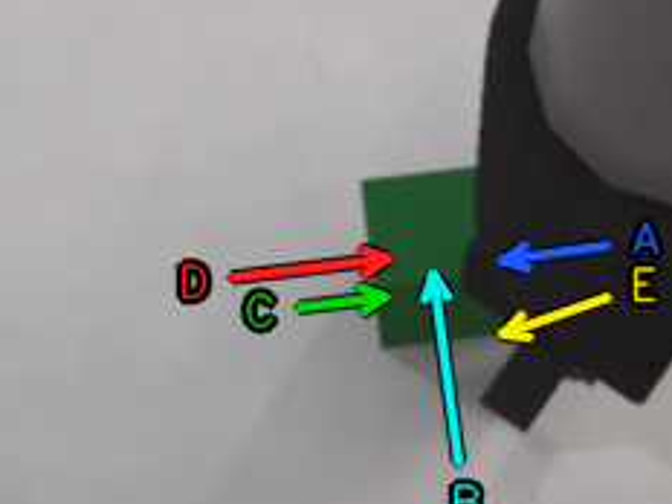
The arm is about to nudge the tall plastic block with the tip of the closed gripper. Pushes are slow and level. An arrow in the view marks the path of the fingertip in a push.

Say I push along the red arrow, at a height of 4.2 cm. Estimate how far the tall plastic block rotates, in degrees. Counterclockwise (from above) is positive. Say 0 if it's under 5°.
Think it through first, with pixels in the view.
The push goes from [233, 277] to [387, 258].
In the view, it goes mostly right.
The center of mass is at [455, 259]. Projected to the push's height, it's at [456, 249].
The push's line passes through the center of mass.
Pushing right, through the center of mass, slides it with almost no turn.
Answer: 0
